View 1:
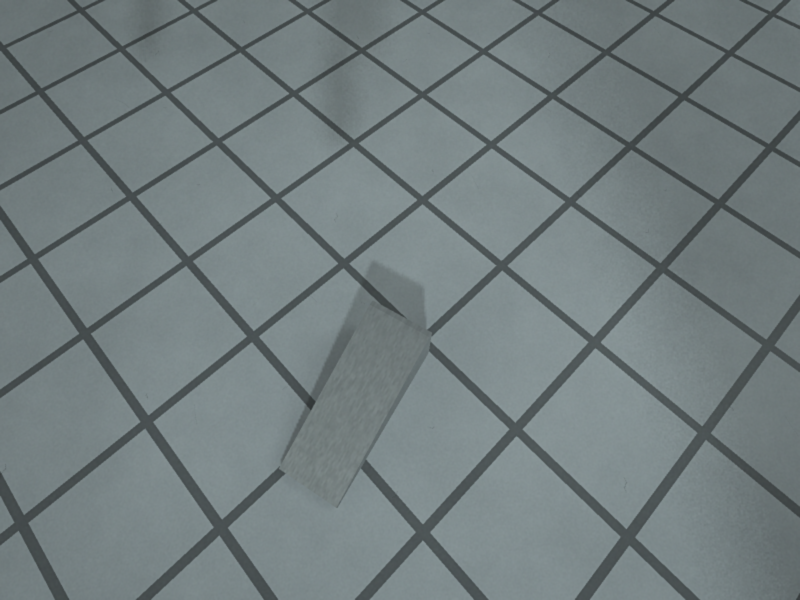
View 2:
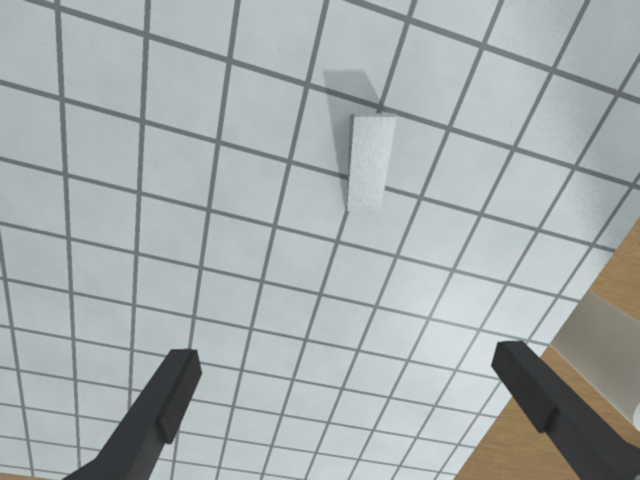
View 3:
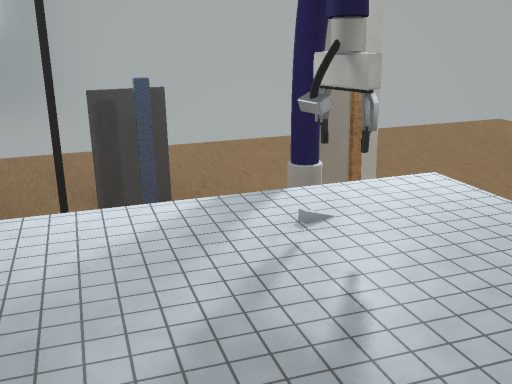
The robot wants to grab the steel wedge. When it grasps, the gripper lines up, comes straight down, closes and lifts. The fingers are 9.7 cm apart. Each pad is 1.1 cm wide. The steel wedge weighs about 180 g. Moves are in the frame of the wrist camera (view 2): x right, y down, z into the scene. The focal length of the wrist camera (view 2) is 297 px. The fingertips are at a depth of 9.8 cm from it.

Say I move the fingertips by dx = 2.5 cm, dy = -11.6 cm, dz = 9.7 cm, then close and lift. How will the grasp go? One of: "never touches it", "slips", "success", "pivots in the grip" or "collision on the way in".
success
